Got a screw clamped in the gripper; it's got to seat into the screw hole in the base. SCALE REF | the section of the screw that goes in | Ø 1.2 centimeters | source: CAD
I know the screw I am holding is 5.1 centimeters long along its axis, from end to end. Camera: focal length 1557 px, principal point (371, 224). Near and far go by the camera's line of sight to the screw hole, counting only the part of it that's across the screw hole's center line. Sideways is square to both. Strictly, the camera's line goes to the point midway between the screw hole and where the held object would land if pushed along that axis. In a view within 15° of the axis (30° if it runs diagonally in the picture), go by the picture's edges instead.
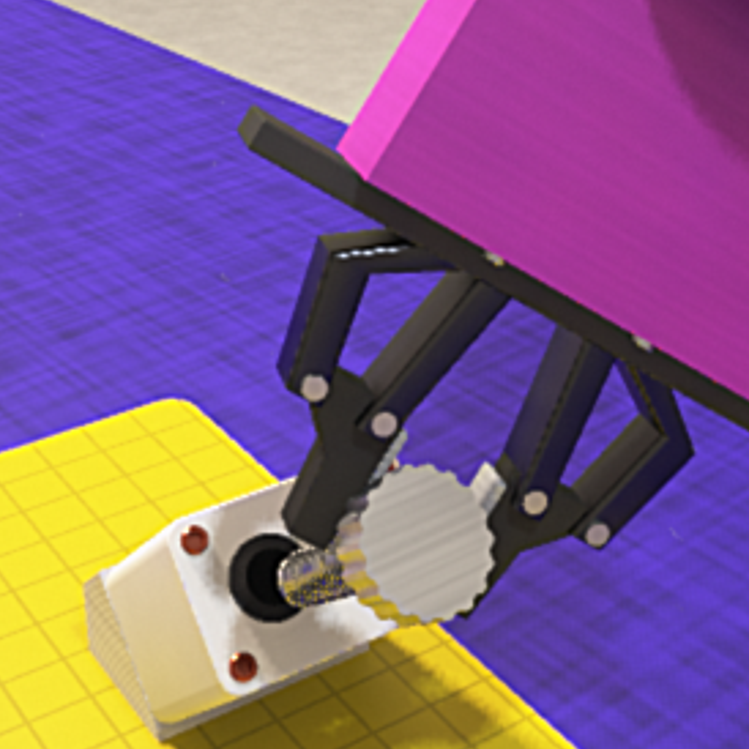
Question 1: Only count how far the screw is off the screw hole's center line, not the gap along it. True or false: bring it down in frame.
False
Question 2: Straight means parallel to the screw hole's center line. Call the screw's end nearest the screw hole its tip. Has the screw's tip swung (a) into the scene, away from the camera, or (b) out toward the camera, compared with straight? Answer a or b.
b
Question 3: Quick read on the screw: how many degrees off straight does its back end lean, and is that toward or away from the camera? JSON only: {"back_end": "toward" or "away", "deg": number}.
{"back_end": "away", "deg": 4}
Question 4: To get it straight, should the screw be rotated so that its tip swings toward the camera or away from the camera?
Away from the camera
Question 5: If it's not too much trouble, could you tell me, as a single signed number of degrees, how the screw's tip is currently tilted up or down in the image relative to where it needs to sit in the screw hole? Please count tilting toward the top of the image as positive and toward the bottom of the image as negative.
+5°
